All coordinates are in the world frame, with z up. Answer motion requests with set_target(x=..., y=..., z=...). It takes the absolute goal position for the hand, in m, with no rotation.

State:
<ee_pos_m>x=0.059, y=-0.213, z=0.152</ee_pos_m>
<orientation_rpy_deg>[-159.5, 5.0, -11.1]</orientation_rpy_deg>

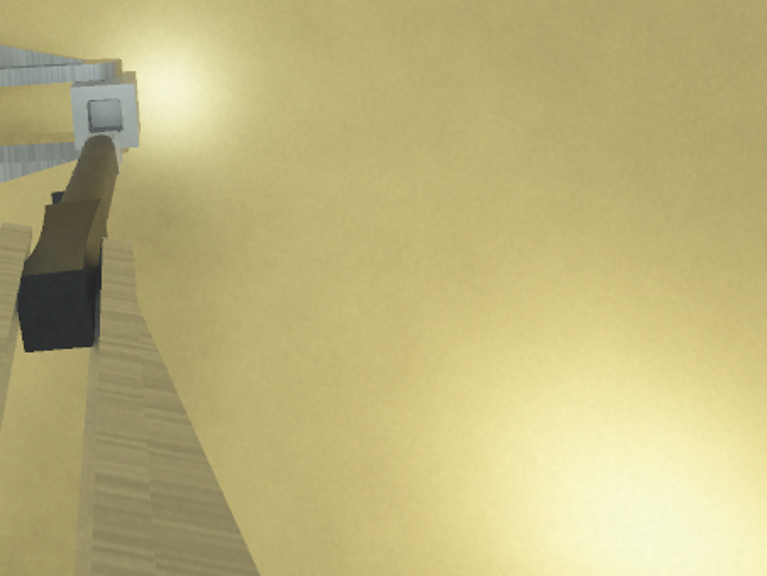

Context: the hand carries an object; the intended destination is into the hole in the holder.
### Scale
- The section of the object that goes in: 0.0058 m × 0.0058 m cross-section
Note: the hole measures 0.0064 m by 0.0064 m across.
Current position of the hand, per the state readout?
x=0.059, y=-0.213, z=0.152

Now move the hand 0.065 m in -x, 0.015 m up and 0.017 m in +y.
set_target(x=-0.006, y=-0.196, z=0.167)
